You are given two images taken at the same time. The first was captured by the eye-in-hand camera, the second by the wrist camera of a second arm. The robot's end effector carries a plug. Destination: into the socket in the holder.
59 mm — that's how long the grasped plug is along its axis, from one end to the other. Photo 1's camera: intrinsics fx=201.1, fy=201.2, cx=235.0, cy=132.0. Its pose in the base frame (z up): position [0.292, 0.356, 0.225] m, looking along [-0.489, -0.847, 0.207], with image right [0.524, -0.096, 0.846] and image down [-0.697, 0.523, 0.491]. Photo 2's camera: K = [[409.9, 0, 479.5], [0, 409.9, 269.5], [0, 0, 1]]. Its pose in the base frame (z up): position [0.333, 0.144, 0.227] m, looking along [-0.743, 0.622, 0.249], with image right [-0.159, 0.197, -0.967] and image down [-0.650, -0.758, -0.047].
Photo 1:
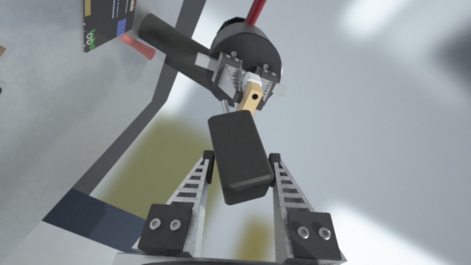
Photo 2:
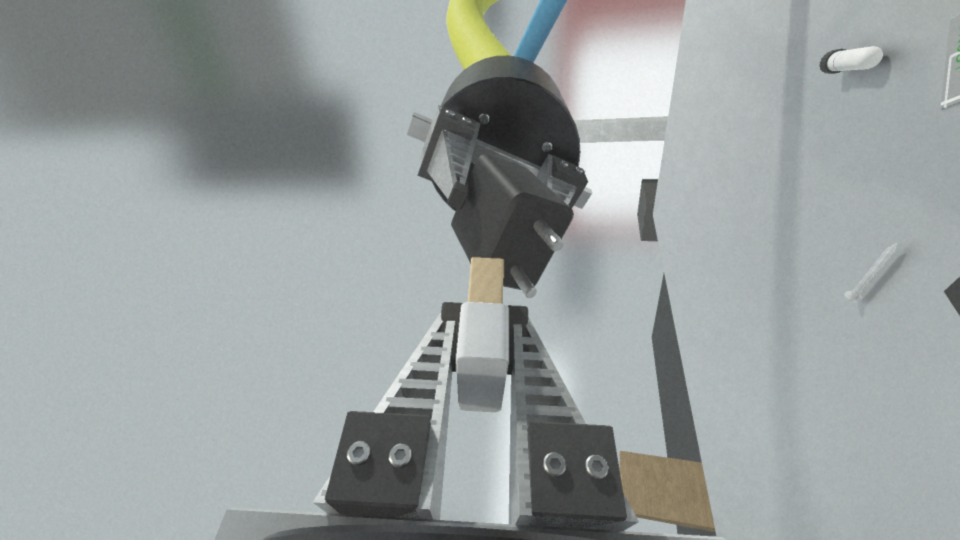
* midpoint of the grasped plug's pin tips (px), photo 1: x=224, y=110
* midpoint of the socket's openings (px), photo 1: x=249, y=107
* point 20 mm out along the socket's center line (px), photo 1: x=252, y=122
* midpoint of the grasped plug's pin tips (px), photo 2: x=544, y=270
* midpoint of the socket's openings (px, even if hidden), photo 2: x=485, y=289
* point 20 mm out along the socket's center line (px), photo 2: x=488, y=242
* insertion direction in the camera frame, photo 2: [-0.05, 0.76, -0.65]
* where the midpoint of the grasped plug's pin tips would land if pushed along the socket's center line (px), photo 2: x=546, y=297
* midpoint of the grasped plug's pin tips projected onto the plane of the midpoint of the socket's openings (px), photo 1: x=224, y=103
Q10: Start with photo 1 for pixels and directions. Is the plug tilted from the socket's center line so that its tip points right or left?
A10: left
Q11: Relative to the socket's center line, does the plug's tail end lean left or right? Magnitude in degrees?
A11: right, 11°
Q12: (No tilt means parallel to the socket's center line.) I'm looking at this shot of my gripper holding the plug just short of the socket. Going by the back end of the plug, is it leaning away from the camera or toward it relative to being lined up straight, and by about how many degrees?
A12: Away from the camera, 22°
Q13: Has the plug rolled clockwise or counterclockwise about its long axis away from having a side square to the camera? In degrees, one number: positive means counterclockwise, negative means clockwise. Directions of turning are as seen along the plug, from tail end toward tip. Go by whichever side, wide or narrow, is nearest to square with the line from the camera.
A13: -7
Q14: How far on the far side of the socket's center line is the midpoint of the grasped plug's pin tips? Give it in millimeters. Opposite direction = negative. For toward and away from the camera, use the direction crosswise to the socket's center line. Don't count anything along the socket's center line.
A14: -5.6
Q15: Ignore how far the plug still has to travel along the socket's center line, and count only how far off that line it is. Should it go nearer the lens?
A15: No
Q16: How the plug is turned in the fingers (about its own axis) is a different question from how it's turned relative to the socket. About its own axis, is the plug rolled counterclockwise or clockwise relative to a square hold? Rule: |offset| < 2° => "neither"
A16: neither
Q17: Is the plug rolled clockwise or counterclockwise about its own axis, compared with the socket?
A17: counterclockwise
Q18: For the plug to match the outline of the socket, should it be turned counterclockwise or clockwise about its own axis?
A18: clockwise
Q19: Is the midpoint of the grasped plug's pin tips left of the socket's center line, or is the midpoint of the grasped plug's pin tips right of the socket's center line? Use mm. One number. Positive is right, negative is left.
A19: -18.2
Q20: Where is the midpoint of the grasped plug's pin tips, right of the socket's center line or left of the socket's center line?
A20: left
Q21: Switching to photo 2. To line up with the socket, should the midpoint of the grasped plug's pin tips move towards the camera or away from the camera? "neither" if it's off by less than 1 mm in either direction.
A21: towards
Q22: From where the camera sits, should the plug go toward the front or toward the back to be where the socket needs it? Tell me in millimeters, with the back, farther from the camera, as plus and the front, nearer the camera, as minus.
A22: -4.6 mm
